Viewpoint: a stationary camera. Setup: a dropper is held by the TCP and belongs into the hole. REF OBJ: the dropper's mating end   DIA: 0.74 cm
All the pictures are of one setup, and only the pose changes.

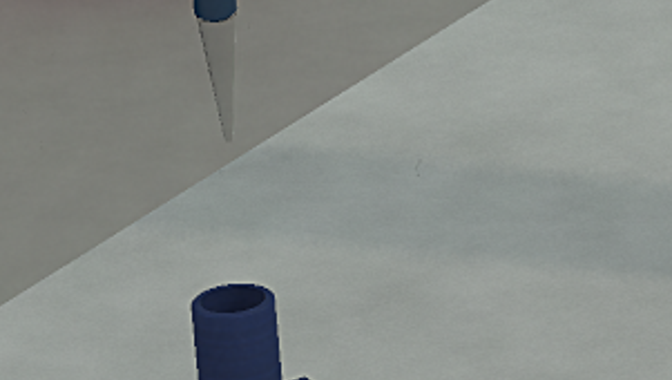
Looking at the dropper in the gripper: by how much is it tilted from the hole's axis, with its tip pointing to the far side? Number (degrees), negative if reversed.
10
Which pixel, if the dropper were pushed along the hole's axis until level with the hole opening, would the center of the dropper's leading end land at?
[241, 278]

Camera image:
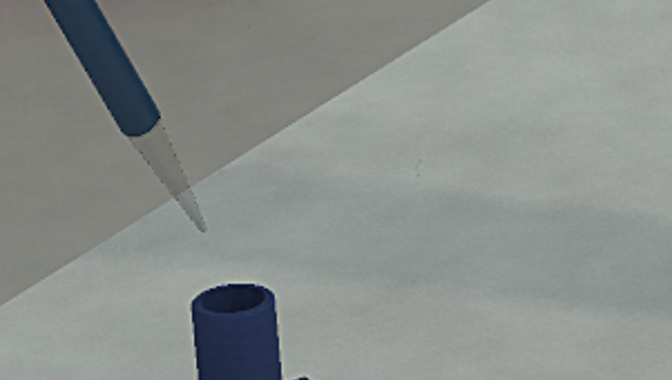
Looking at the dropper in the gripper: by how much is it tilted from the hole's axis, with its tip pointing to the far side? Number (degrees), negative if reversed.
15
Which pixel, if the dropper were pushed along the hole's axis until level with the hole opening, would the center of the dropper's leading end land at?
[209, 287]

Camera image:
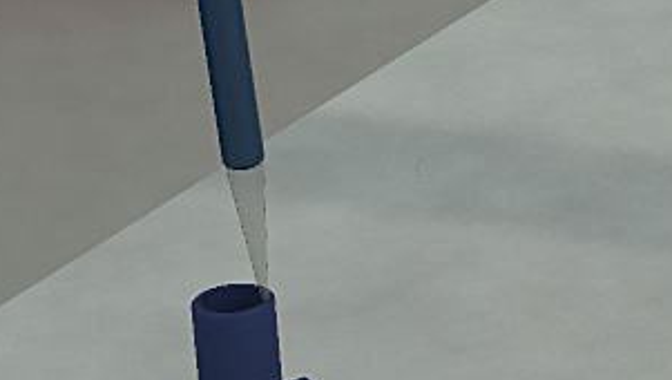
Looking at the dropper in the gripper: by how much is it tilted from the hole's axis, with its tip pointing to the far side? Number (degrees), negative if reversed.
-1
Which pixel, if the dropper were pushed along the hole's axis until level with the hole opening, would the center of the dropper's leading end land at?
[264, 299]
